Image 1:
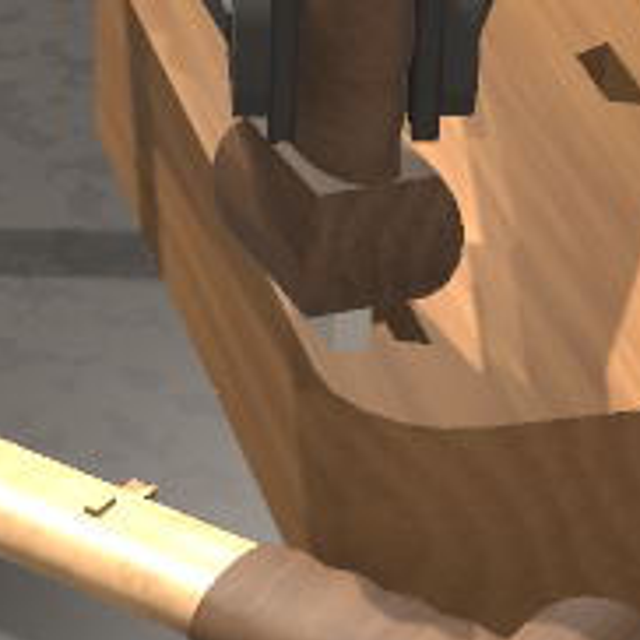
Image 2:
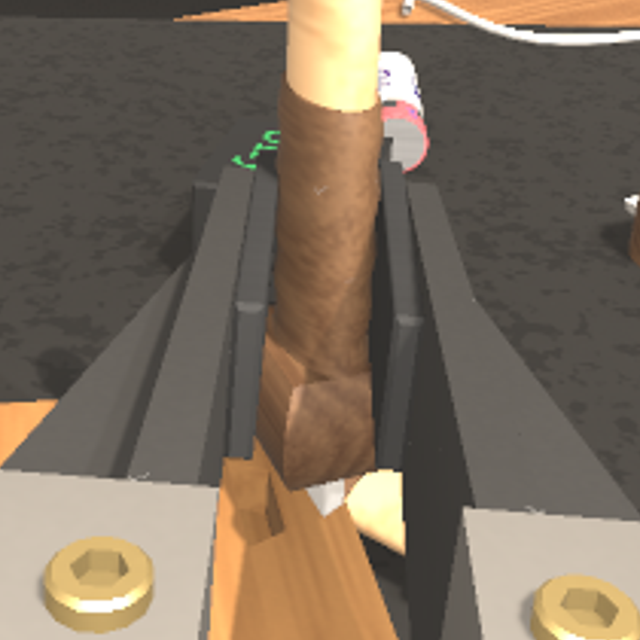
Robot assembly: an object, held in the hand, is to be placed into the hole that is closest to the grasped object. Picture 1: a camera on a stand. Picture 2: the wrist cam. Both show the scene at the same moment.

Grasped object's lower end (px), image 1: [324, 324]
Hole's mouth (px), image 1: [388, 307]
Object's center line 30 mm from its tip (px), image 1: [354, 21]
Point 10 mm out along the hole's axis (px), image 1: [395, 211]
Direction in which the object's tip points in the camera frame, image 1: [-0.02, 0.78, 0.63]
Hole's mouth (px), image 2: [257, 500]
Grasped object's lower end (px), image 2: [314, 482]
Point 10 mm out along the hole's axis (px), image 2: [261, 421]
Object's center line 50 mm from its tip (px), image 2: [332, 36]
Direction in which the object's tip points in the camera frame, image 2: [-0.03, 0.92, 0.40]
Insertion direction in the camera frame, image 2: [-0.07, 0.92, 0.39]
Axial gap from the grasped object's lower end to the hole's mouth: 0 mm
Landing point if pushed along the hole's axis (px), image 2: [314, 484]
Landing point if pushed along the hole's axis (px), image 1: [324, 326]
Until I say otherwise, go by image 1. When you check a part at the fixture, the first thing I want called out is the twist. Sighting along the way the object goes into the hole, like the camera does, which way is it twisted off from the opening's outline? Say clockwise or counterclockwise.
counterclockwise
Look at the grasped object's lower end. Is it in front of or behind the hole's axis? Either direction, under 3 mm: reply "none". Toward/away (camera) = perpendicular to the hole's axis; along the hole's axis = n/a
In front
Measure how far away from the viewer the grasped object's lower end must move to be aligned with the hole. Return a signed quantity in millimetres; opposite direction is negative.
4
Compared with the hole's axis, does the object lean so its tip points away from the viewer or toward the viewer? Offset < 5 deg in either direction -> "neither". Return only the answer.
neither
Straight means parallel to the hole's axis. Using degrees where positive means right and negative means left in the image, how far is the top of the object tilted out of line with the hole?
2.0°
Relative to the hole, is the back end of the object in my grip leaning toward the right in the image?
Yes
